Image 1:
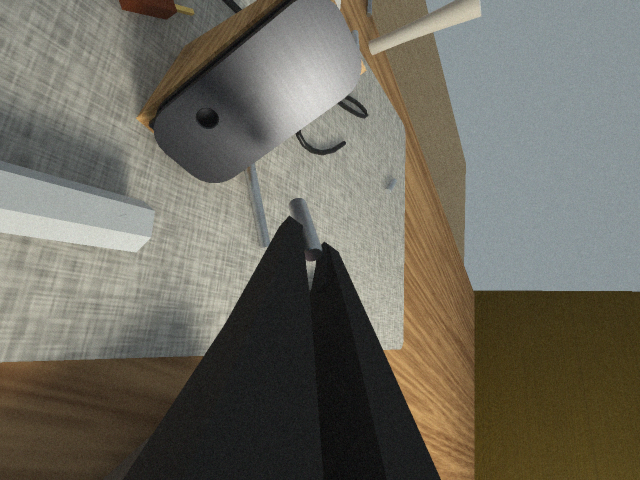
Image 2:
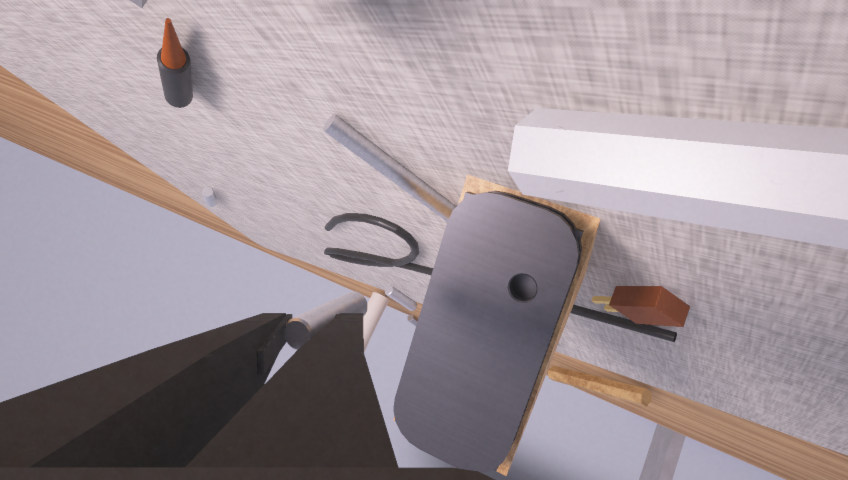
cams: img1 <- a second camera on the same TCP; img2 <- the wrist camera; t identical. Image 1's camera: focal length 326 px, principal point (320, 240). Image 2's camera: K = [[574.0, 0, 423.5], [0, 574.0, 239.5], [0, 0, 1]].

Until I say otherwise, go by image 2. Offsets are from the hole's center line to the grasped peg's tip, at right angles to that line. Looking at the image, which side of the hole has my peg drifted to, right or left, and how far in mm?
Left, 43 mm

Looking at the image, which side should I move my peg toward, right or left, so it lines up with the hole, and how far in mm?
Right, 43 mm
